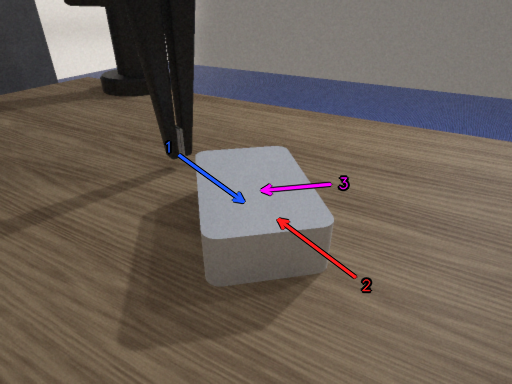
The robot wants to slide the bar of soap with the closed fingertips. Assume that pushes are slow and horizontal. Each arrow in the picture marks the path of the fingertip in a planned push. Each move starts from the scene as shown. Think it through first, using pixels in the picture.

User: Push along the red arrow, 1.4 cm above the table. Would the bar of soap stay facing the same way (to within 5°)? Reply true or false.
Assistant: Center of mass: [253, 202]
Path: [354, 276] to [279, 220]
The line of the push goes through the center of mass.
That leaves almost no lever to turn it.
Answer: true

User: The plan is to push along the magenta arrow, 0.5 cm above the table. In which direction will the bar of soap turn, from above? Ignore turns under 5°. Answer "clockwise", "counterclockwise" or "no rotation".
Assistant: Center of mass: [253, 202]
Path: [329, 184] to [262, 190]
Looking along the push, its line passes 2.6 cm right of the center of mass.
Pushing on the right turns it counterclockwise.
Answer: counterclockwise
